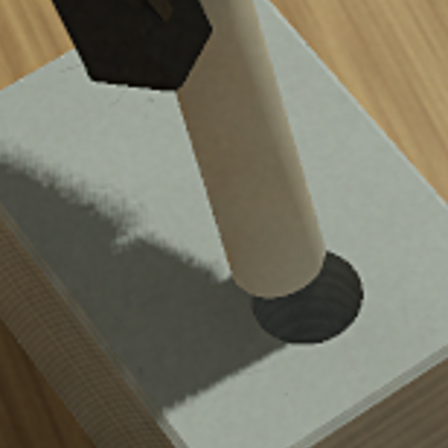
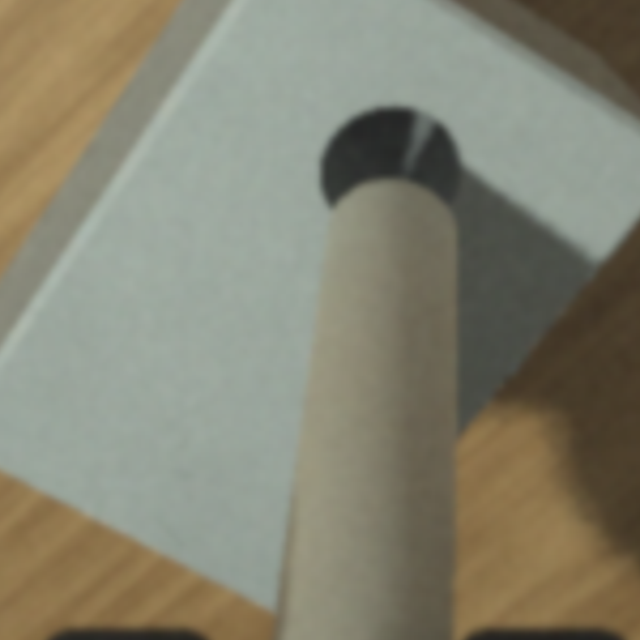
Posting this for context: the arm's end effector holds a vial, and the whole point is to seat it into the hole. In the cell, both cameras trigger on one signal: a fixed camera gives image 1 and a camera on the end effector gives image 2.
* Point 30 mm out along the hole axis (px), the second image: (466, 396)
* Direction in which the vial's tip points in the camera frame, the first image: [0.19, 0.87, 0.46]
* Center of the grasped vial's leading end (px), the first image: (280, 267)
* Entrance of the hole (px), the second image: (390, 172)

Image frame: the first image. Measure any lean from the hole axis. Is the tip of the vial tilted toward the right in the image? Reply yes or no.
yes

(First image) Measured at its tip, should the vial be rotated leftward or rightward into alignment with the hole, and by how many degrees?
Leftward, 9°

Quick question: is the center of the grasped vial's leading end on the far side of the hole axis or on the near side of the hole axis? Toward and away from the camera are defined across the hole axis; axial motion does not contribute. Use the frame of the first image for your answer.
Far side
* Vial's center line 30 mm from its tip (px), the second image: (367, 580)
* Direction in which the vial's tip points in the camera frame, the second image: [0.17, -0.54, 0.82]
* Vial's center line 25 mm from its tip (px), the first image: (221, 71)
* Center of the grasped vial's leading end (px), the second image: (392, 224)
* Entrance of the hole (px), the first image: (307, 296)
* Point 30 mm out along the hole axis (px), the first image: (289, 116)
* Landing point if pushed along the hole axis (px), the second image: (386, 204)

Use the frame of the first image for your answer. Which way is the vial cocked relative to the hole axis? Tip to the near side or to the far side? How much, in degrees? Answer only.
Near side, 16 degrees

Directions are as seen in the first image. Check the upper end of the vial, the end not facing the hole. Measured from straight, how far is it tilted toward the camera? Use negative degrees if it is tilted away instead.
-16°
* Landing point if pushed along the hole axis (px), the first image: (282, 286)

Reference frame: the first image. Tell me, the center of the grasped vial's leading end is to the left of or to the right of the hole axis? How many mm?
Left, 2.3 mm

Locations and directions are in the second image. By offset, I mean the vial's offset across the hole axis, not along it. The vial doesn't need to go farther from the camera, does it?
No, it doesn't.

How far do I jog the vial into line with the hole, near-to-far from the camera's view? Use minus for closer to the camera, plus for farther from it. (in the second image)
-2.5 mm
